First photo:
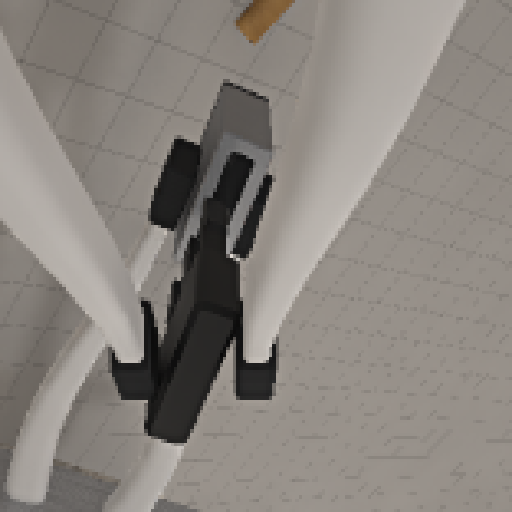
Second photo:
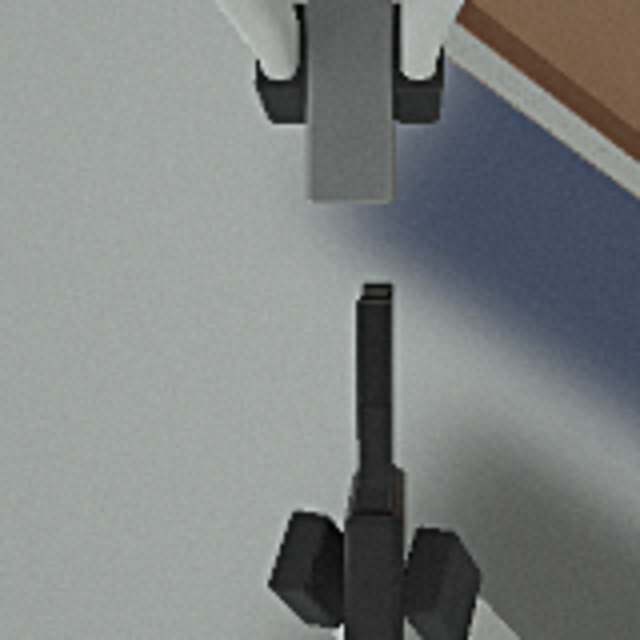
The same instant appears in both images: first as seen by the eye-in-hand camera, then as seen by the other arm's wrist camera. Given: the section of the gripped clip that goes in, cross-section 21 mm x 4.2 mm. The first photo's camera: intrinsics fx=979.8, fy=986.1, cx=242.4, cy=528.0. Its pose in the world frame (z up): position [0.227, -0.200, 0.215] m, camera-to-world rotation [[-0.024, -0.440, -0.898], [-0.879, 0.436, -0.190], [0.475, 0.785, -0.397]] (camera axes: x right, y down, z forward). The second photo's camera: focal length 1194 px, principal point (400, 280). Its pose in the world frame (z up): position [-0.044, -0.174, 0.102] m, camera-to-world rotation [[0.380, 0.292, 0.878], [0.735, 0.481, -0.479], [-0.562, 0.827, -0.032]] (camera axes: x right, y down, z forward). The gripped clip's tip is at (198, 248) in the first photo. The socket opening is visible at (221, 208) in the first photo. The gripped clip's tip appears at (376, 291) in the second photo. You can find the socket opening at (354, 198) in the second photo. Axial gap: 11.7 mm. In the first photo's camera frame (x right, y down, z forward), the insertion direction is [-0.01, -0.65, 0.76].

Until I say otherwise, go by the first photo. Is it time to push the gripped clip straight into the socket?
No. Move the gripped clip 4.0 mm right and 2.7 mm toward the camera. Then push it straight in.
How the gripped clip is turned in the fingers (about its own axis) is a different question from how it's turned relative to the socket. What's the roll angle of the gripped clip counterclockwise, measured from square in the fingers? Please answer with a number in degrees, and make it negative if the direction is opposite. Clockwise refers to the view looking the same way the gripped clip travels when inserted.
-22
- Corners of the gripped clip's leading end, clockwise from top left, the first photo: (205, 196), (227, 205), (191, 296), (169, 288)
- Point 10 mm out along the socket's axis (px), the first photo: (221, 231)
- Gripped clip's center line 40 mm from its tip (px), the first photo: (191, 365)
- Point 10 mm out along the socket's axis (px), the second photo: (354, 274)
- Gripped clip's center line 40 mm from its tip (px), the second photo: (377, 592)
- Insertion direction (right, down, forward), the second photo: [0.00, -0.99, -0.12]
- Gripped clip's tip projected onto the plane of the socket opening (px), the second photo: (376, 199)
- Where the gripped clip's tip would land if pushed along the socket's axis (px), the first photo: (199, 221)
